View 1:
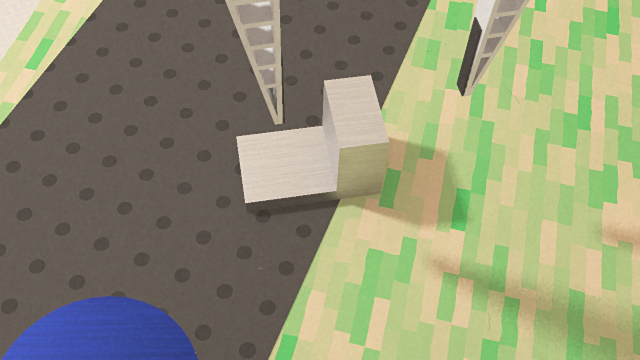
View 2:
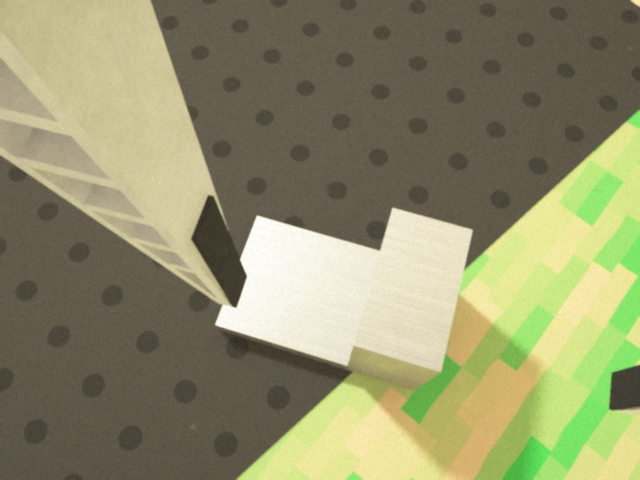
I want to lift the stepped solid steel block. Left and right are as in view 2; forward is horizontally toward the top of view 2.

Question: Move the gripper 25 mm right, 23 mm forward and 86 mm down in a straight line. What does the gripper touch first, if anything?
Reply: The stepped solid steel block
